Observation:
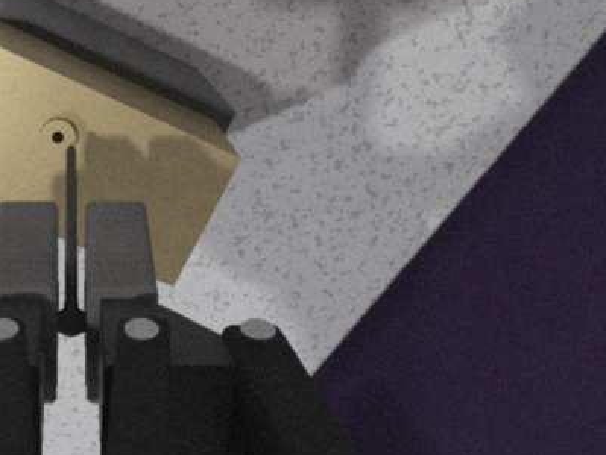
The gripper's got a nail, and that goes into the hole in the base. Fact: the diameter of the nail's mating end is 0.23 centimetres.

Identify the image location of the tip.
(71, 144)

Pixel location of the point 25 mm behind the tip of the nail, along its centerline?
(71, 199)

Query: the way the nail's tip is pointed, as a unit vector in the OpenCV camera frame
[0.00, -0.53, 0.85]

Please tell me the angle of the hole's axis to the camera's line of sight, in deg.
12°

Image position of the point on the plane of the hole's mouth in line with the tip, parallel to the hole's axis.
(71, 132)

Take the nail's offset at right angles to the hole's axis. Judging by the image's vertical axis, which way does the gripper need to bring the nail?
Down

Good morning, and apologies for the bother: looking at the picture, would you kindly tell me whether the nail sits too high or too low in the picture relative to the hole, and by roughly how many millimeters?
Too high, by 1.1 mm

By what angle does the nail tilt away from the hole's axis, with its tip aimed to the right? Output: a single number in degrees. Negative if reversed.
0

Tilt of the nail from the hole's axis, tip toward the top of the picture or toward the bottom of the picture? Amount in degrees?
Up, 12°

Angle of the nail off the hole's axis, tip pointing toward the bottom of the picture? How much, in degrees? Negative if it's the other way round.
-12

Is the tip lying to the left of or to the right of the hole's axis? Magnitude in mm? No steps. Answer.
Right, 3.1 mm

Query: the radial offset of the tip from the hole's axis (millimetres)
3.3 mm

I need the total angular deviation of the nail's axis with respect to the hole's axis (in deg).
12°
